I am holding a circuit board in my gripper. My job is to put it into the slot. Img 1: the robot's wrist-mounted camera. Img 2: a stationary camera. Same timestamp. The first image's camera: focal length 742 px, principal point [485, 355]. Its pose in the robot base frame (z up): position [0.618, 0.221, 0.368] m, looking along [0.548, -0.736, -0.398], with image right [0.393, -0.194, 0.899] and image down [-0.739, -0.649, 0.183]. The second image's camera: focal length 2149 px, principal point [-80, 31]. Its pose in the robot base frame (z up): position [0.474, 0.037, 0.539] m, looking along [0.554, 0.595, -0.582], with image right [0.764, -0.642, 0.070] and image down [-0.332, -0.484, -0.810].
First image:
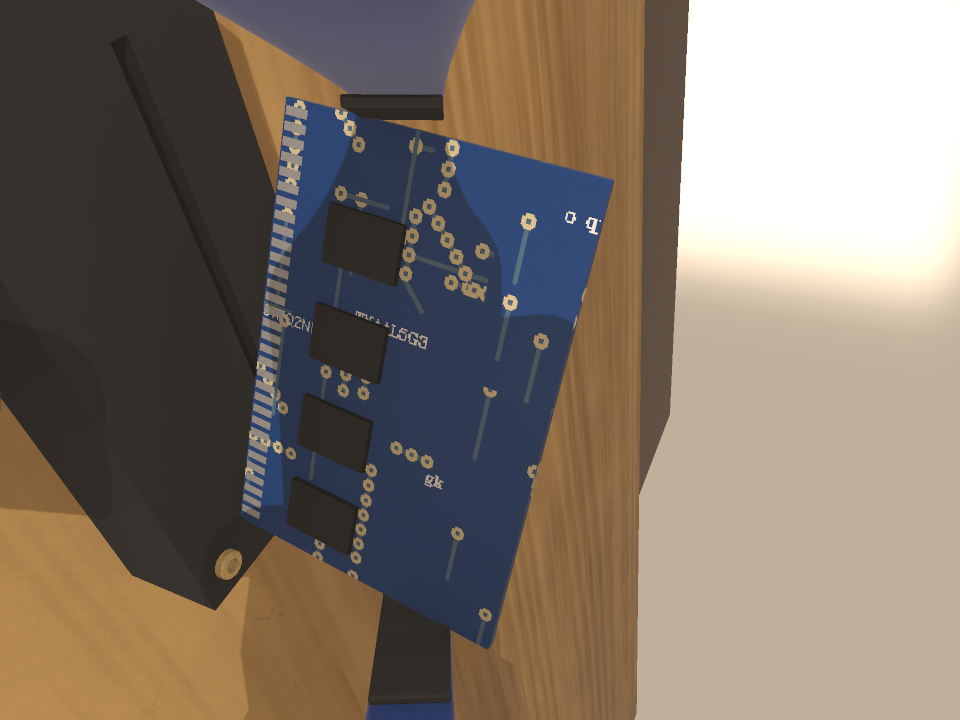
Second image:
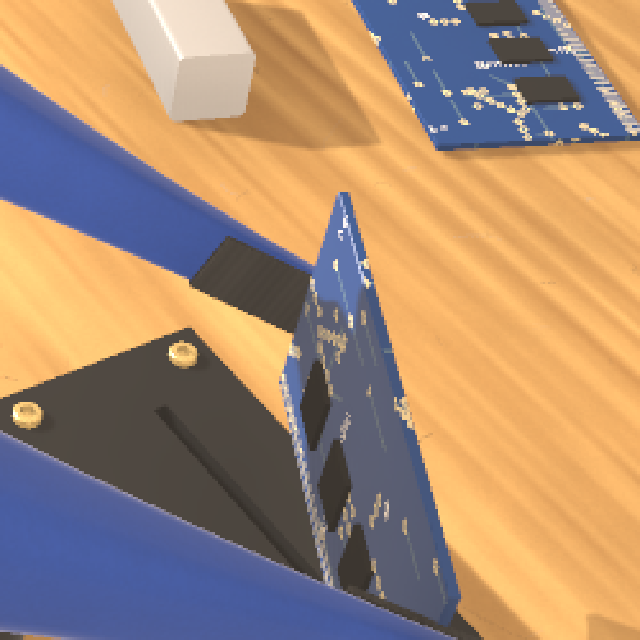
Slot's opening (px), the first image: [219, 277]
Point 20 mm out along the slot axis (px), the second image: [310, 459]
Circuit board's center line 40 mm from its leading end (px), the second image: [385, 404]
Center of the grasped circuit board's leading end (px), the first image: [263, 326]
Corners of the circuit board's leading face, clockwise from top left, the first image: [284, 105], [292, 106], [247, 506], [240, 510]
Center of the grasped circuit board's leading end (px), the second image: [325, 564]
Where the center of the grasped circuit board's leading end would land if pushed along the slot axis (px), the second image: [319, 587]
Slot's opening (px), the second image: [287, 550]
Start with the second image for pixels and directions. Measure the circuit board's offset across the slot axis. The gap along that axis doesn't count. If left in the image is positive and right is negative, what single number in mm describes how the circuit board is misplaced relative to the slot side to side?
-5.9 mm
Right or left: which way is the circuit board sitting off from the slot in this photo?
right
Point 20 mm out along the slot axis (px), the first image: [333, 299]
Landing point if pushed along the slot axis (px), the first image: [237, 320]
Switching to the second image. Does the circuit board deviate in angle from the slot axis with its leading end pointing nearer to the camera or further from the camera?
Further
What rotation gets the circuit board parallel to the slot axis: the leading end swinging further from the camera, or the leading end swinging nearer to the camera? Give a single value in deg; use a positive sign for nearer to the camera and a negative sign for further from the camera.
8
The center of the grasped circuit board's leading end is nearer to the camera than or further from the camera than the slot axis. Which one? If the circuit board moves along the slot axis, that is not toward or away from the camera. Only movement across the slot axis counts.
Nearer
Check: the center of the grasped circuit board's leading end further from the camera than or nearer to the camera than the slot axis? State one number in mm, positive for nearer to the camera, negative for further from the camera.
5.1
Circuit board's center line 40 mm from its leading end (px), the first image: [501, 423]
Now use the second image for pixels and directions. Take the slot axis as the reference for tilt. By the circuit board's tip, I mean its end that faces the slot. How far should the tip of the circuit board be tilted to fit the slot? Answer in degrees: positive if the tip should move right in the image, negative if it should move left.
+3°
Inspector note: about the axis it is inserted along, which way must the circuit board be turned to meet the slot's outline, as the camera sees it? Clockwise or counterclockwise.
counterclockwise
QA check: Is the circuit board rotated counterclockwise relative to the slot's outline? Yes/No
No
